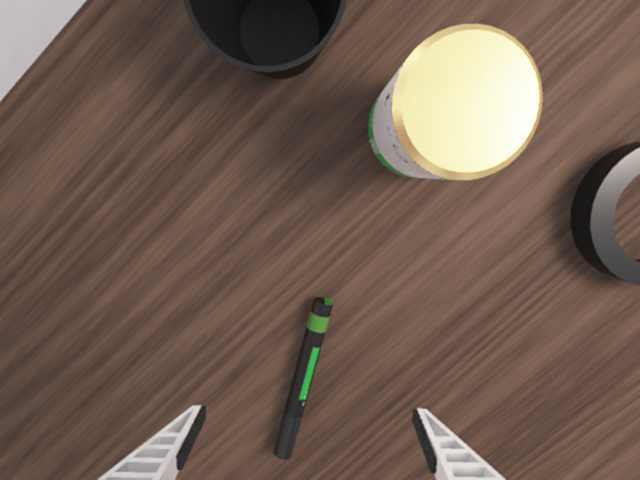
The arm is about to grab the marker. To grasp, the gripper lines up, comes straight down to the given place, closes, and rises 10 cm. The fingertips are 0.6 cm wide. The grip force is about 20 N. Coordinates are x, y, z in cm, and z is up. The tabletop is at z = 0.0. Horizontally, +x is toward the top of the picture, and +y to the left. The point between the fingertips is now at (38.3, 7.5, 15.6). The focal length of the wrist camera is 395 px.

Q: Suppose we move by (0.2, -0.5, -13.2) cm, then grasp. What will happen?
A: The fingers miss it, and close on air.
